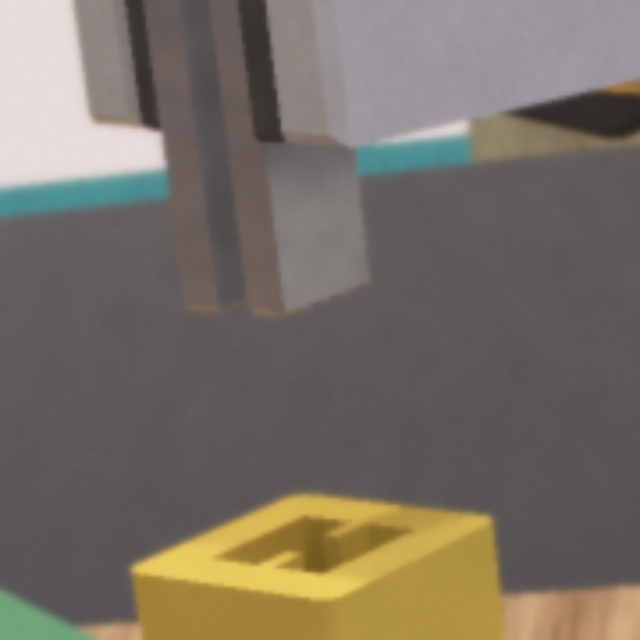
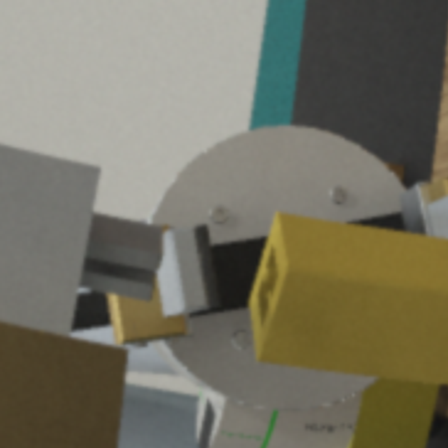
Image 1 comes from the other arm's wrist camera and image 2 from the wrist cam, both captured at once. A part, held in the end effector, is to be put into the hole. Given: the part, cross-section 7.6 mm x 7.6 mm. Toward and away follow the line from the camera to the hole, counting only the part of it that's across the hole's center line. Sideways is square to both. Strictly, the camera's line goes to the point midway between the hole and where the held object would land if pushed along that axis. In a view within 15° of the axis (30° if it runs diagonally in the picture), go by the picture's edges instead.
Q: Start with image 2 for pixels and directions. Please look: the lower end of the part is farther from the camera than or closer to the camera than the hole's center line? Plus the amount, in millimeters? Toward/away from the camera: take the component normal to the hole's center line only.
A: Farther, 0.2 mm
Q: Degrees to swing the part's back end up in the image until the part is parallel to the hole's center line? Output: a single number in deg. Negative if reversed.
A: 0
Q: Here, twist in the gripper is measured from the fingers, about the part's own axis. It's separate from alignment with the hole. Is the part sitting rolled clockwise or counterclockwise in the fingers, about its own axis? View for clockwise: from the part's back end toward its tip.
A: Counterclockwise
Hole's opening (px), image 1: [313, 544]
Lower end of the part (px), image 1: [278, 298]
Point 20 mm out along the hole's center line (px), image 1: [271, 212]
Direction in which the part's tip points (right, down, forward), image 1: [0.10, 0.95, 0.30]
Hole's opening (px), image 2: [267, 285]
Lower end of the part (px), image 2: [158, 264]
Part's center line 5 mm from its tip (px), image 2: [121, 256]
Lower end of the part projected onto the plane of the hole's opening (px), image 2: [267, 283]
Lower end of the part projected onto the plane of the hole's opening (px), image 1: [309, 545]
